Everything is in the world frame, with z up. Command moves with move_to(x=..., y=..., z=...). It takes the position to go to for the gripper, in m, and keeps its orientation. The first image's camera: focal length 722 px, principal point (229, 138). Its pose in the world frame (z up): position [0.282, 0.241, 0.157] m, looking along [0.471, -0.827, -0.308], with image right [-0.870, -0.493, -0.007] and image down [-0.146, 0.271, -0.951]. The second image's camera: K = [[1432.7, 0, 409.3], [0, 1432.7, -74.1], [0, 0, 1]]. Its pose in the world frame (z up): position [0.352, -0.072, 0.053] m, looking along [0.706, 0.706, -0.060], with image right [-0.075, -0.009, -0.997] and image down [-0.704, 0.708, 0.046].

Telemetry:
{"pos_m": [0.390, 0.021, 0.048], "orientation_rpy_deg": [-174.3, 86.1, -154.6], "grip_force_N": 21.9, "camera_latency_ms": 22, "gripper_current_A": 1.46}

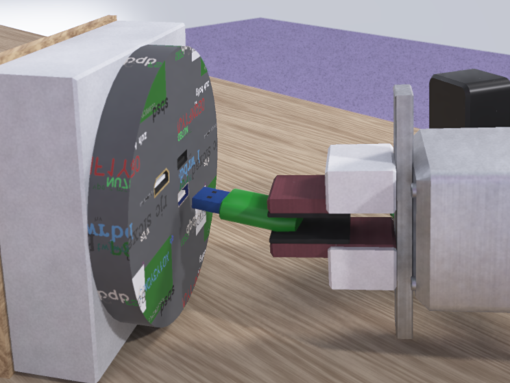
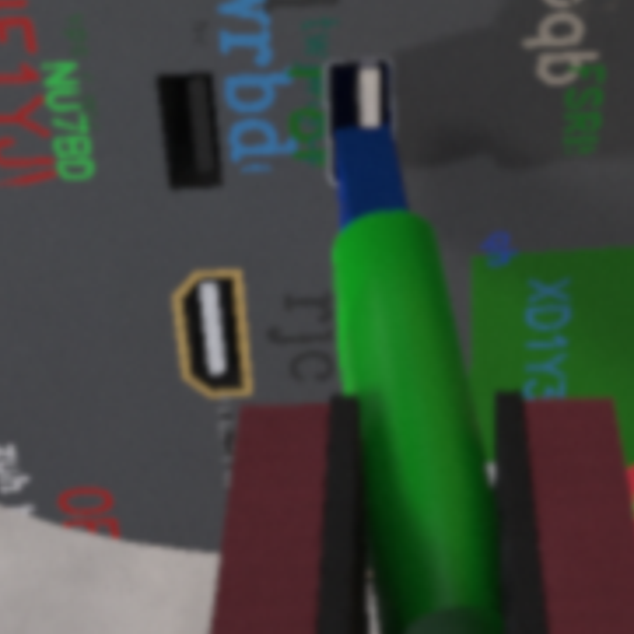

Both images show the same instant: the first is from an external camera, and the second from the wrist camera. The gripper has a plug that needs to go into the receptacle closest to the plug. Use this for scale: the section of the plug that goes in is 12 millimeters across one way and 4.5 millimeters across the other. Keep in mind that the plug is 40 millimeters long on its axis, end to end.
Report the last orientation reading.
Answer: [-174.3, 86.1, -154.6]
